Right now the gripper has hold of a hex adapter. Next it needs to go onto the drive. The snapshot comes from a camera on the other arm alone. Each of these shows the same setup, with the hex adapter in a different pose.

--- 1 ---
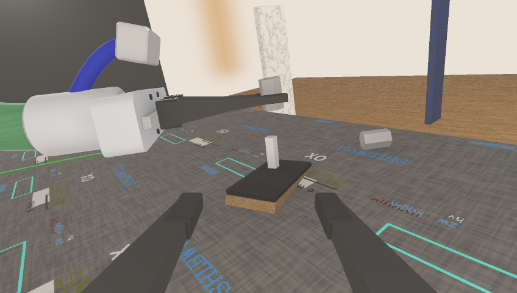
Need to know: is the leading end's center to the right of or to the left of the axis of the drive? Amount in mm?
6 mm right

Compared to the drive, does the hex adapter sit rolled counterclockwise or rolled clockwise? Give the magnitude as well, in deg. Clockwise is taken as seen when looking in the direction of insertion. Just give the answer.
14° counterclockwise

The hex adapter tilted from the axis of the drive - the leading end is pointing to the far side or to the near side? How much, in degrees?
4° to the far side

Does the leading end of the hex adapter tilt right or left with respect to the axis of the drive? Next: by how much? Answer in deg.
4° right
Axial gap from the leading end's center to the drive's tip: 29 mm

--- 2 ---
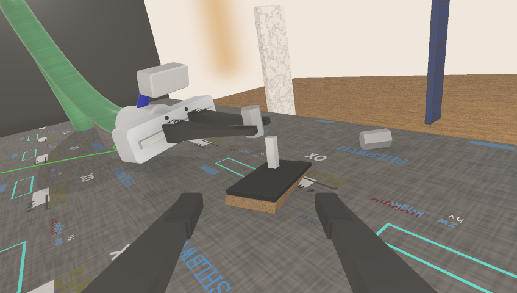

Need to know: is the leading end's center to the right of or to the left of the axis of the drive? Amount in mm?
16 mm left

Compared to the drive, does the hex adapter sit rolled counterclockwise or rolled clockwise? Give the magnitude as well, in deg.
4° clockwise

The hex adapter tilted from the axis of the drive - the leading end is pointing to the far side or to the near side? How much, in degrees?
7° to the far side

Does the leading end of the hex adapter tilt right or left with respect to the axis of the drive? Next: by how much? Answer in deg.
4° right
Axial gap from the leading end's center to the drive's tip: 1 mm

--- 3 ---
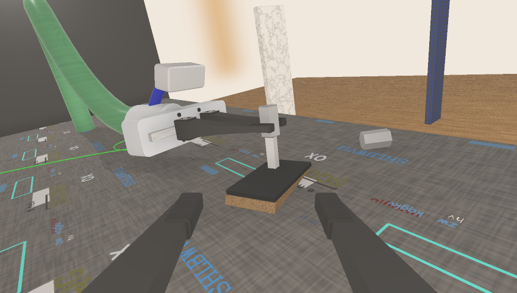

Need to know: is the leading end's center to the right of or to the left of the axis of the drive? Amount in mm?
0 mm

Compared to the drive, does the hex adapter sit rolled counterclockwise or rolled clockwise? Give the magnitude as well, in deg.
0°

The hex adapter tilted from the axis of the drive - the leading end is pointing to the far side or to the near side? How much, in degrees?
0°

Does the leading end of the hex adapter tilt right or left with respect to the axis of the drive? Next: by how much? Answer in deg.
0°
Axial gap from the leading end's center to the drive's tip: 2 mm

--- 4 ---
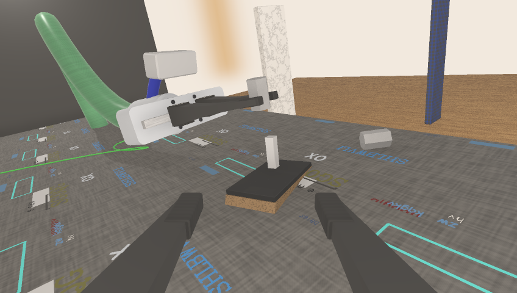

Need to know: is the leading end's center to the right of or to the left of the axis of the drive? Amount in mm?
7 mm left

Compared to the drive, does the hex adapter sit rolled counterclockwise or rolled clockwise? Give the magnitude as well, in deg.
4° clockwise

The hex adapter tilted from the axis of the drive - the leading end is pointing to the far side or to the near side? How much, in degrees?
5° to the far side

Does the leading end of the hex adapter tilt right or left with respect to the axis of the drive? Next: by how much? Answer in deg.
3° right
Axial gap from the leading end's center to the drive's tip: 30 mm

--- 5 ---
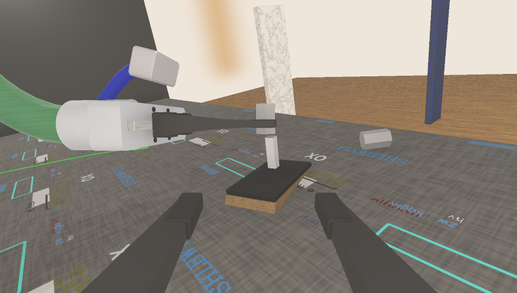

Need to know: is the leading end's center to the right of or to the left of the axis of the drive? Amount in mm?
5 mm left

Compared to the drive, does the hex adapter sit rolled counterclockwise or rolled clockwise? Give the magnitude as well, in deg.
1° clockwise

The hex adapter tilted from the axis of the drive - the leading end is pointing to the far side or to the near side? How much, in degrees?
10° to the near side

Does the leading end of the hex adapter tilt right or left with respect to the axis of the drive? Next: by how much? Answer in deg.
5° left
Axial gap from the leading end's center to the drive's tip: 5 mm

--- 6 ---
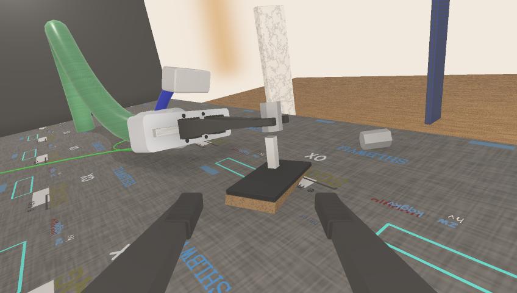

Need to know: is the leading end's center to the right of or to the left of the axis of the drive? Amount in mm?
3 mm right

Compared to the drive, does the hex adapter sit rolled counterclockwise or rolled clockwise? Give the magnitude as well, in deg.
24° clockwise

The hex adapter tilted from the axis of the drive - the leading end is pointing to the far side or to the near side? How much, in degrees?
8° to the near side

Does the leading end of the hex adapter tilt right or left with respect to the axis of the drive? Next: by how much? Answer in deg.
0°
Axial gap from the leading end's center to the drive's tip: 5 mm

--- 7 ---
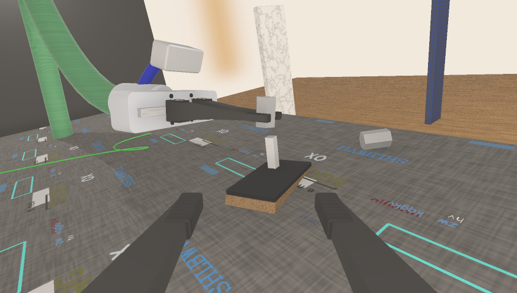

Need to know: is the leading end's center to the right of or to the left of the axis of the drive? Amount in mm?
5 mm left

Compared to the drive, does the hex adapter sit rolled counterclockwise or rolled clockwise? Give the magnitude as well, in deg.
4° counterclockwise

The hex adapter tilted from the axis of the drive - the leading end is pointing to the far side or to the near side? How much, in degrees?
3° to the near side

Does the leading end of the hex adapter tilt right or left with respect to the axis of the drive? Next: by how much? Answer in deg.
8° left
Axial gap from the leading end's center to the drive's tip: 11 mm

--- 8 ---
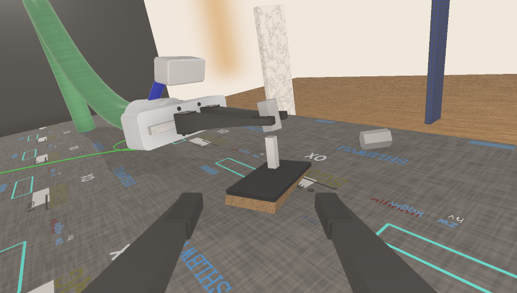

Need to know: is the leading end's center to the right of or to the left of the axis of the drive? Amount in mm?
3 mm right

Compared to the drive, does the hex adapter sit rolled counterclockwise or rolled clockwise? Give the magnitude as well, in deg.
5° clockwise

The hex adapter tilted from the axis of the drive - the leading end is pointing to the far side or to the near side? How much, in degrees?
3° to the near side

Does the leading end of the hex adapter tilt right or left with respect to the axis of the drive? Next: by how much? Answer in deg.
7° right
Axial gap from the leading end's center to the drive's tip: 8 mm
